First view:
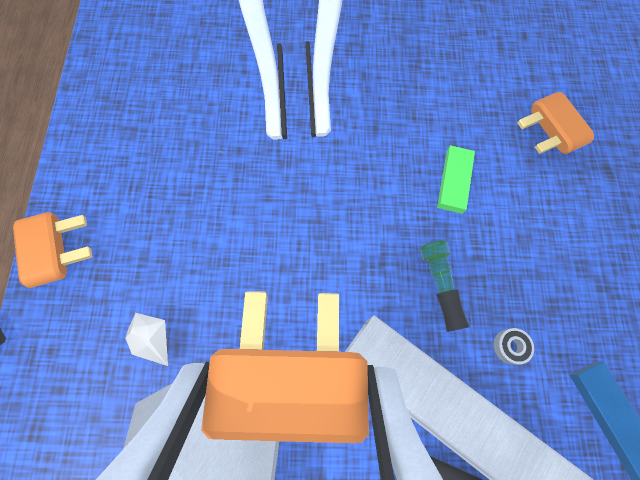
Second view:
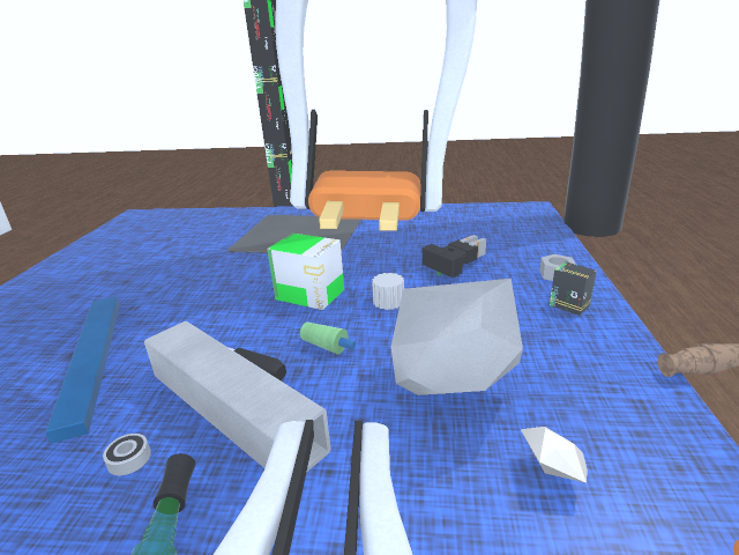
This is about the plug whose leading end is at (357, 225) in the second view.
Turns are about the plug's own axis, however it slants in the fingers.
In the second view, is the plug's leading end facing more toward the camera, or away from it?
toward
